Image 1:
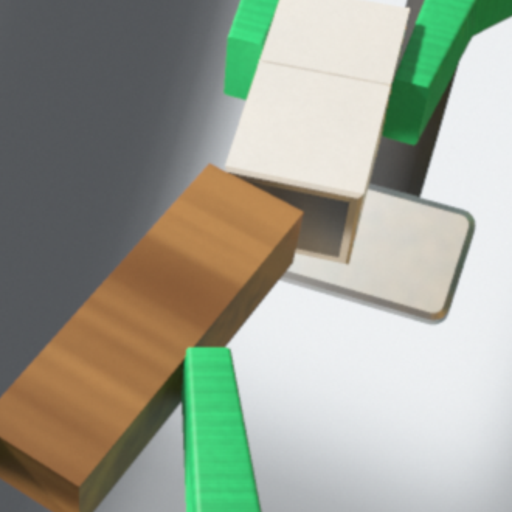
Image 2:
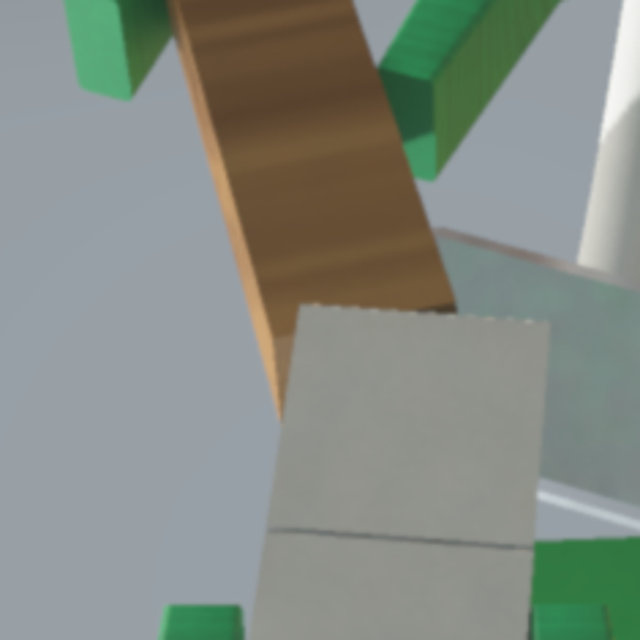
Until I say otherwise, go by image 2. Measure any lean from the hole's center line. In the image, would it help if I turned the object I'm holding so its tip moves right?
No

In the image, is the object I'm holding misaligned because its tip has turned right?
Yes

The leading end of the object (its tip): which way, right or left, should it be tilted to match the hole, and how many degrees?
Left, 19°

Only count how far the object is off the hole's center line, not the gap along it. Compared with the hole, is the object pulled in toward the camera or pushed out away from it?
Pushed out

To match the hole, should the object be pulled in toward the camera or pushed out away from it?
Pulled in

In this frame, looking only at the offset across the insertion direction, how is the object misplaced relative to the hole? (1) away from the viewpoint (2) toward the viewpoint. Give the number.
1

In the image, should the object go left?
No

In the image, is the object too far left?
Yes

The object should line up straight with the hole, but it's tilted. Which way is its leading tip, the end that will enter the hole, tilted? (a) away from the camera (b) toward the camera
b

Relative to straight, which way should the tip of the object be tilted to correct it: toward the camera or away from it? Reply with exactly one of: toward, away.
away

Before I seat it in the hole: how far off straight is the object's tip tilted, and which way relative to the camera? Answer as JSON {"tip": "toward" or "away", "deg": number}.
{"tip": "toward", "deg": 2}
